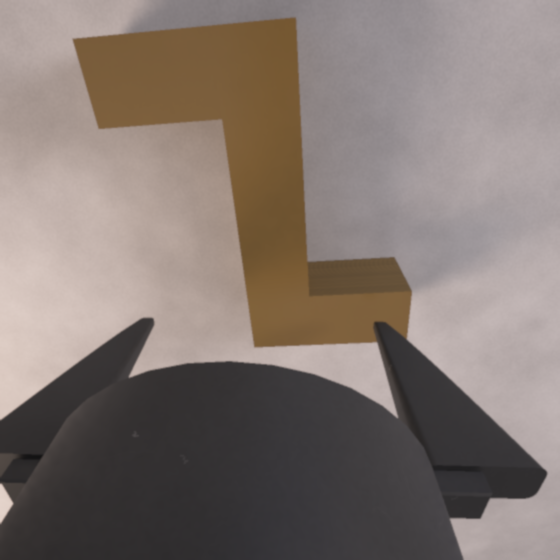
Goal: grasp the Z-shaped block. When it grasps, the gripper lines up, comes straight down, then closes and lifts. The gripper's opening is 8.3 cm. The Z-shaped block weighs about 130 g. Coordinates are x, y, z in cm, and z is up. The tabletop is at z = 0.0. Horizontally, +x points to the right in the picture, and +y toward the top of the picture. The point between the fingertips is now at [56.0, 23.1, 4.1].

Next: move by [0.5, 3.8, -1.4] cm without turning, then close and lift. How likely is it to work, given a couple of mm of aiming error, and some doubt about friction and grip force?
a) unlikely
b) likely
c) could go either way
b
